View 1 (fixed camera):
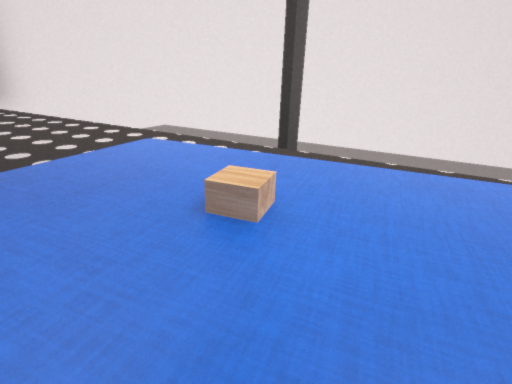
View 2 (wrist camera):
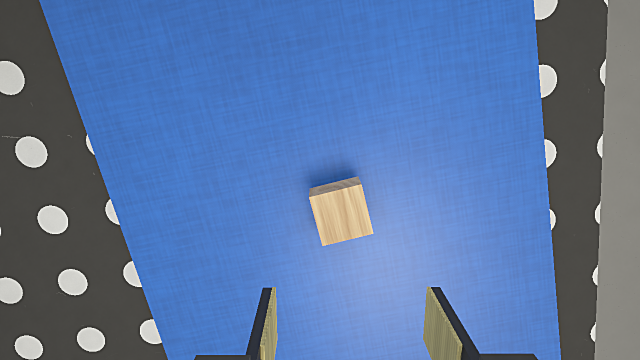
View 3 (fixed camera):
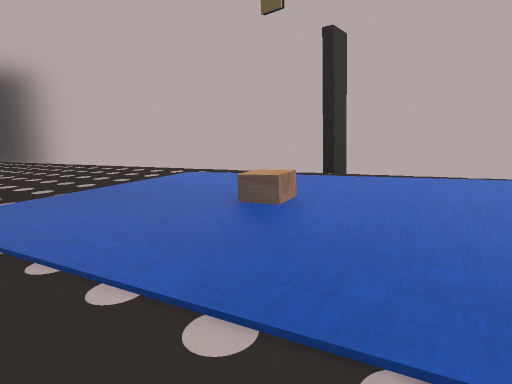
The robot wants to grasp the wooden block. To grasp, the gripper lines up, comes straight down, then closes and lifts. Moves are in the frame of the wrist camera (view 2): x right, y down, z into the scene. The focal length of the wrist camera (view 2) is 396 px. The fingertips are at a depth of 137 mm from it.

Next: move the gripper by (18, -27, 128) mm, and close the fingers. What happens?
A finger hits the wooden block on the way in.

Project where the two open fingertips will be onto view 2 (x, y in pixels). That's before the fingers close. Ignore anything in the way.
(325, 208) and (401, 208)

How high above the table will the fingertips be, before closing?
16 mm
